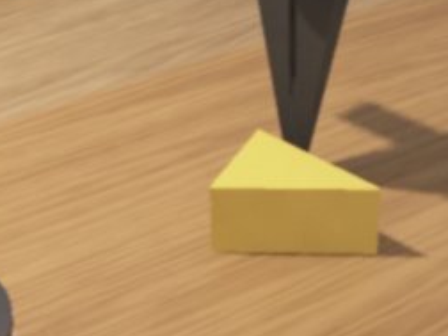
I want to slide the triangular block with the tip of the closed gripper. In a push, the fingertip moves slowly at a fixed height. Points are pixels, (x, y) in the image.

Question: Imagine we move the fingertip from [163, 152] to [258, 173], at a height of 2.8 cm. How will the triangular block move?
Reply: It slides along with almost no turn.
